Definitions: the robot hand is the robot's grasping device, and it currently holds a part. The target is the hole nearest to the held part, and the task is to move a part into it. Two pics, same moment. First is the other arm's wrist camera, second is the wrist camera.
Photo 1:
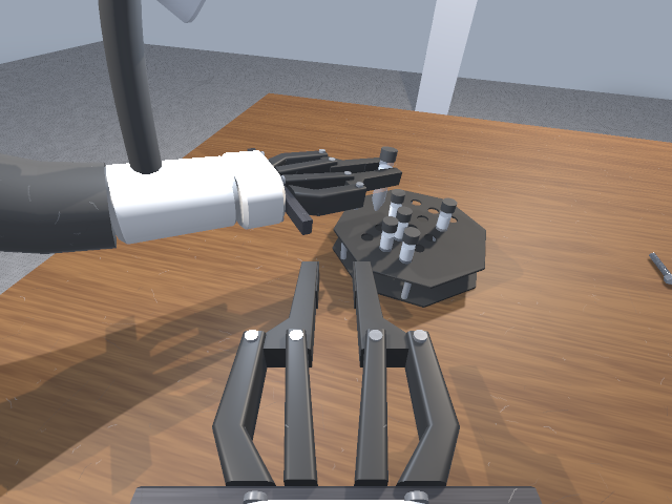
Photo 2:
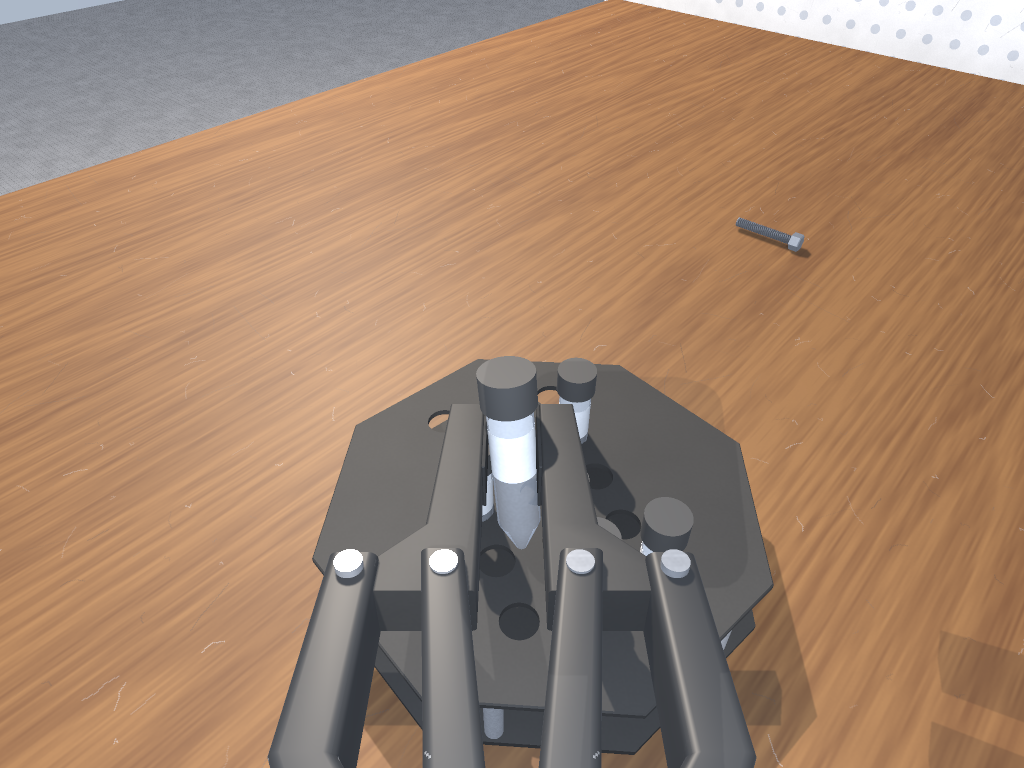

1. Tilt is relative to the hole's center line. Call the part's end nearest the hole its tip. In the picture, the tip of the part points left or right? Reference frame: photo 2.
right

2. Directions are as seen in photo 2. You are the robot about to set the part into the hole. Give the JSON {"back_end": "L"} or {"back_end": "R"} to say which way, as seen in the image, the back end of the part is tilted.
{"back_end": "L"}

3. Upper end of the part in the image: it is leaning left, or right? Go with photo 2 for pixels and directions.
left

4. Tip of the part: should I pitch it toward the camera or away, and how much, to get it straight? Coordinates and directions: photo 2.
Away, 8.0°

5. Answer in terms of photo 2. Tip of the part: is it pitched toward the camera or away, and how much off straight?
Toward, 8.0°

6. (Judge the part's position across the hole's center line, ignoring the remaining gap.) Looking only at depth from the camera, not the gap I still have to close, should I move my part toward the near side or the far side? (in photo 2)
Toward the near side.
